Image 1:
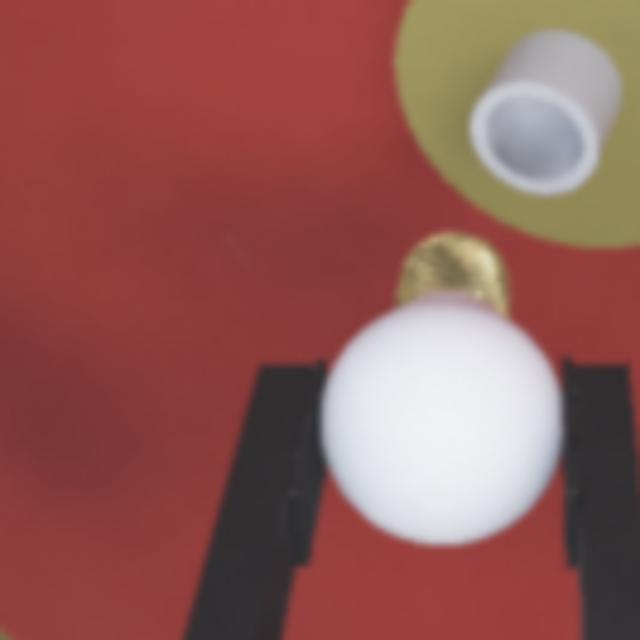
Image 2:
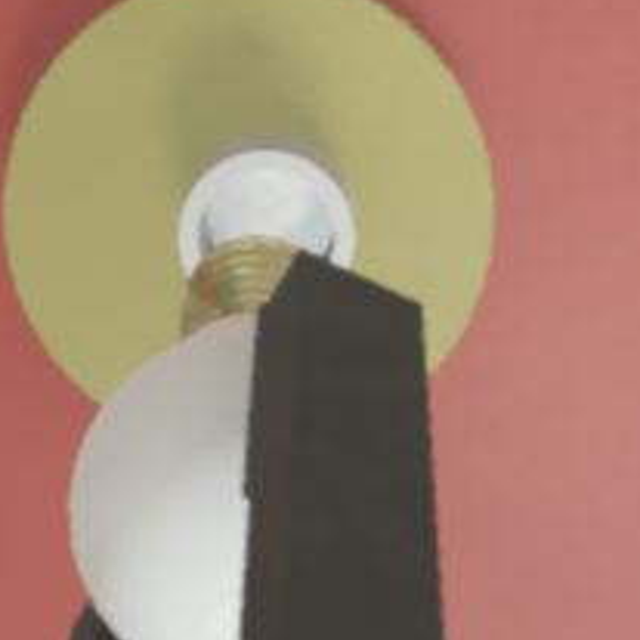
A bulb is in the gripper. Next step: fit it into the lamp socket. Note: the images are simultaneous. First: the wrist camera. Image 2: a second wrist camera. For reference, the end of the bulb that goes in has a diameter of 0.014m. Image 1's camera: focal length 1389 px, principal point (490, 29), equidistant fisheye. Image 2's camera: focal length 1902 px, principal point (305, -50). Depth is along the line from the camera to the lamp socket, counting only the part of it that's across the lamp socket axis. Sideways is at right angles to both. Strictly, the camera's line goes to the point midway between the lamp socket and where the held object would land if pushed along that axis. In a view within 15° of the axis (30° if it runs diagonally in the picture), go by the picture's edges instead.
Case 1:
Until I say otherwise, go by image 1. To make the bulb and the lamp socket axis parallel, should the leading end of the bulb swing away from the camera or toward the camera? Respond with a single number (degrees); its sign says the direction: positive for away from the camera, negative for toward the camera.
-15
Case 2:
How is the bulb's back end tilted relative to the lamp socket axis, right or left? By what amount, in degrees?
12° right
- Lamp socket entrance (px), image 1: (534, 139)
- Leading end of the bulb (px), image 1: (454, 278)
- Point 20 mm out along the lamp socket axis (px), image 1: (492, 222)
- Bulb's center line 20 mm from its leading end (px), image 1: (447, 368)
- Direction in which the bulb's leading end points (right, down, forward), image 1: [0.02, -0.36, 0.93]
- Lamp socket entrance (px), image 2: (266, 237)
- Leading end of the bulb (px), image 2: (259, 297)
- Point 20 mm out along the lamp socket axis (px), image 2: (257, 276)
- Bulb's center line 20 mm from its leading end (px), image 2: (248, 426)
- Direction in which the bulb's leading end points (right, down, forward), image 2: [0.02, -0.36, 0.93]
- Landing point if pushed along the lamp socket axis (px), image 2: (272, 231)
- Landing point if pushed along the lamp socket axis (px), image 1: (527, 136)
